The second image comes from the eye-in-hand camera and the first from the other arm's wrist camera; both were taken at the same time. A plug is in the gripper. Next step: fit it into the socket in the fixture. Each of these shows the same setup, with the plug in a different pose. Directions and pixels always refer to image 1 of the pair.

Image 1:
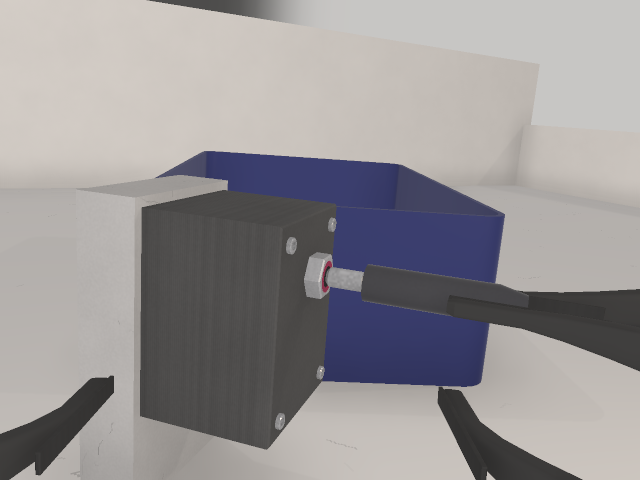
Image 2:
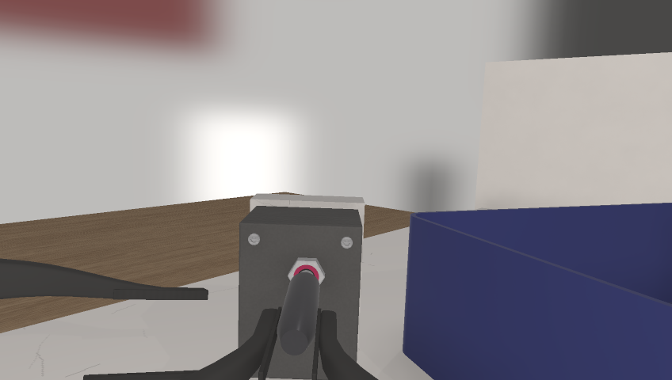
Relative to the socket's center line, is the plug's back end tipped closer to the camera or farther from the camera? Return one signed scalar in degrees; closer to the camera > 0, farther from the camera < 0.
0
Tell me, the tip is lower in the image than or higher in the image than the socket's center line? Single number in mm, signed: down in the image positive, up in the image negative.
-0.1
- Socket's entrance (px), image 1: (327, 276)

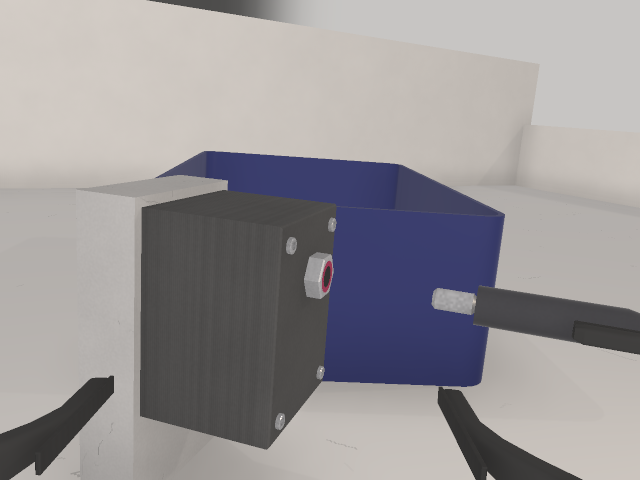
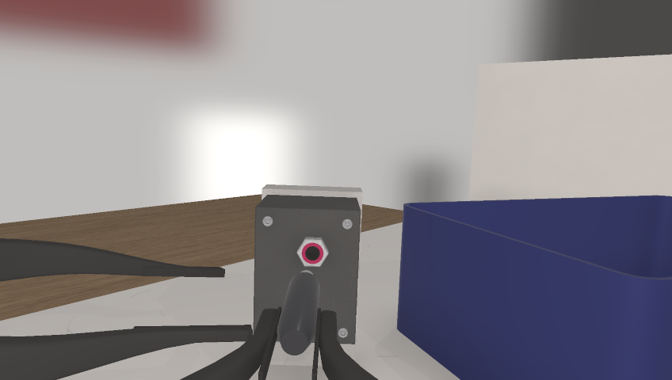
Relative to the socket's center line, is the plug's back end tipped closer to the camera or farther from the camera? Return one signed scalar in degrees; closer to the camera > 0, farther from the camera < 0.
0
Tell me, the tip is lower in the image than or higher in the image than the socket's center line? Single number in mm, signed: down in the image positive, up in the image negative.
1.0
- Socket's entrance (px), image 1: (327, 276)

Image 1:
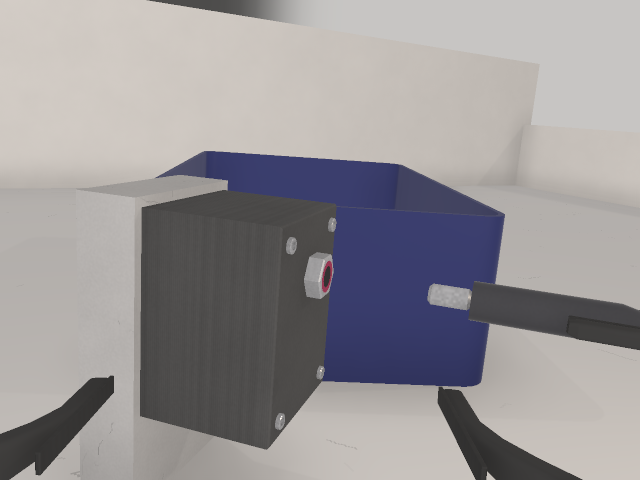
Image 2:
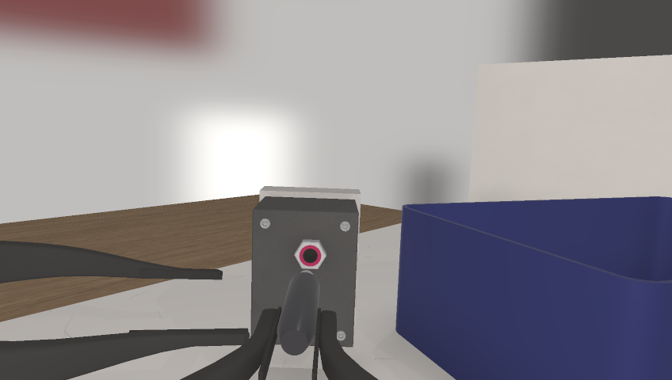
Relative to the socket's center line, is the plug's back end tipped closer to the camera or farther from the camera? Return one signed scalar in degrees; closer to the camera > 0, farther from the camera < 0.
0
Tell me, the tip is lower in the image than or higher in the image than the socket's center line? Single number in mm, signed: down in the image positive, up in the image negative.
0.0
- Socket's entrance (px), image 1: (327, 276)

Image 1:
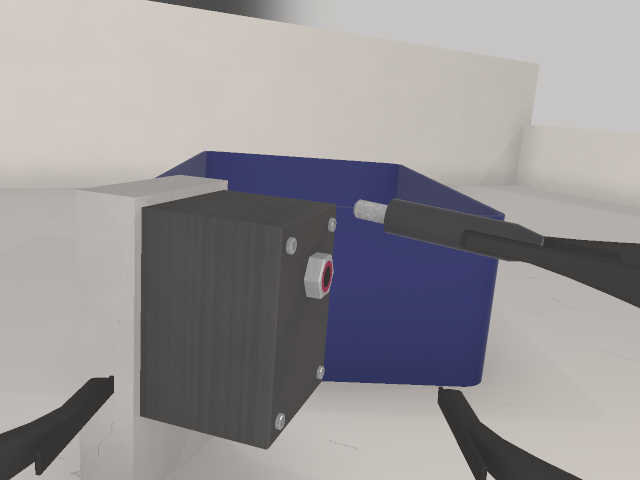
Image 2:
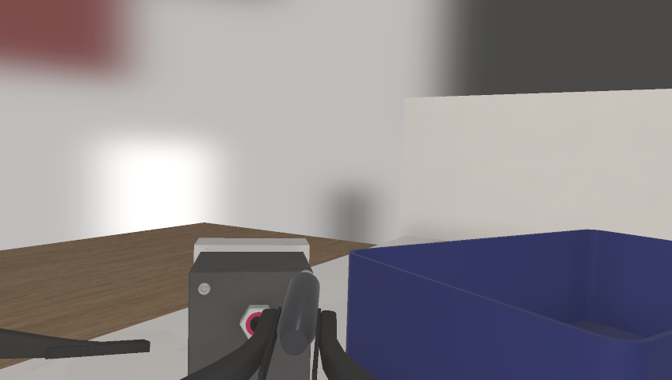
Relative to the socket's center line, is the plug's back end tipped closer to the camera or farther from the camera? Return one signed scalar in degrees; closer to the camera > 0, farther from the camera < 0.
8
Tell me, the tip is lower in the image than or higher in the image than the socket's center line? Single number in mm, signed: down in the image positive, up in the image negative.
-20.6
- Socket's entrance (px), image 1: (327, 276)

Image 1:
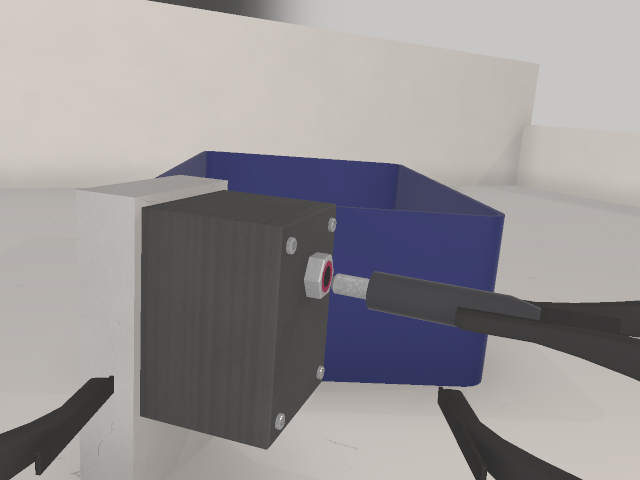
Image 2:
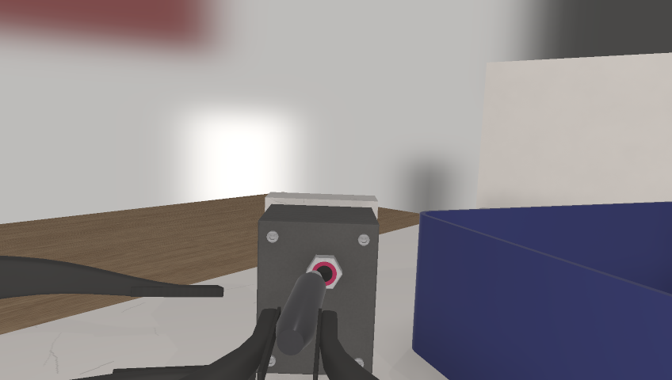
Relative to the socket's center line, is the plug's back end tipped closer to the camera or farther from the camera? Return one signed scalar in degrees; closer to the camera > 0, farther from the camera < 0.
4
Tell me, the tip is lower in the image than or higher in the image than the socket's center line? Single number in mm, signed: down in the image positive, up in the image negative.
1.3
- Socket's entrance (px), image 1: (327, 276)

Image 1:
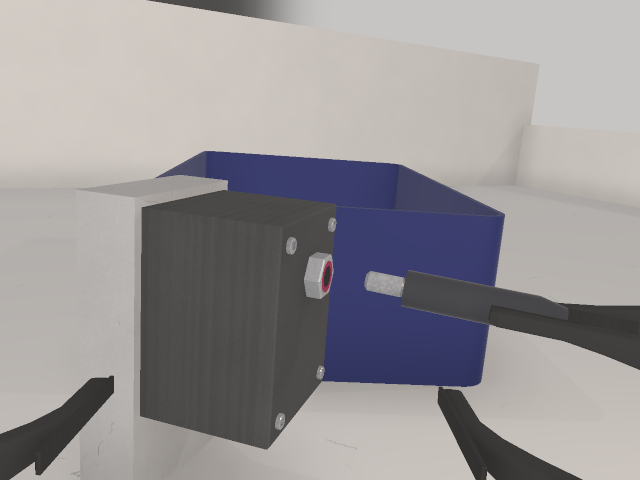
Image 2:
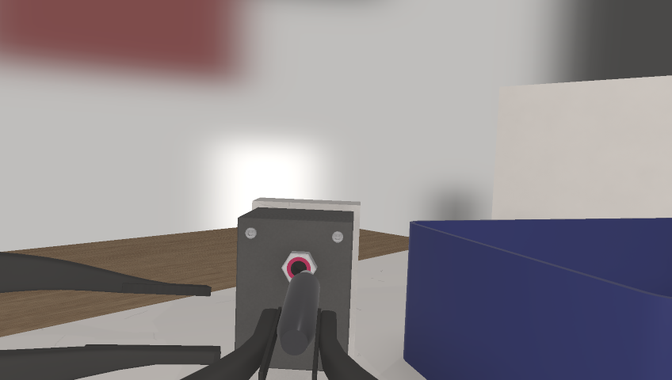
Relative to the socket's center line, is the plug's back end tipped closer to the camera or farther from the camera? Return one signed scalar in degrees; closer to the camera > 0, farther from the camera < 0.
-4
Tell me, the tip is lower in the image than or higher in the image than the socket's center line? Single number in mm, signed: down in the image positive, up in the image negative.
-0.8
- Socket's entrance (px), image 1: (327, 276)
